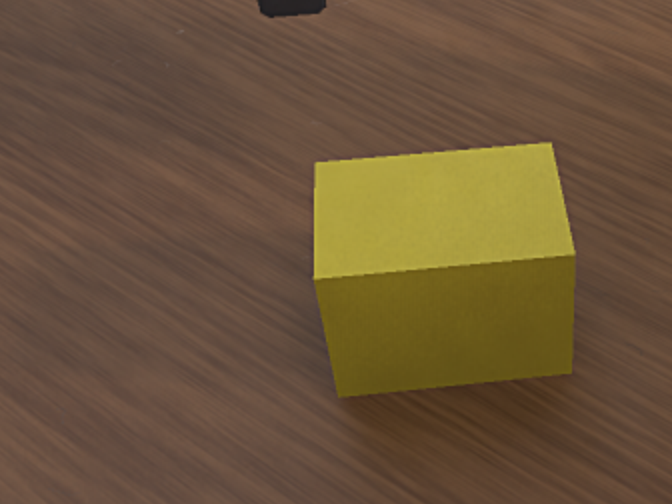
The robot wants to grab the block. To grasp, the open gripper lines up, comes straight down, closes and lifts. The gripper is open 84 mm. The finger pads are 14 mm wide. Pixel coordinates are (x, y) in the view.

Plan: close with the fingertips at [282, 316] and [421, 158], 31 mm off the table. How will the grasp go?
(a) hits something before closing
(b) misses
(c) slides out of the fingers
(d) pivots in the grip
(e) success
c
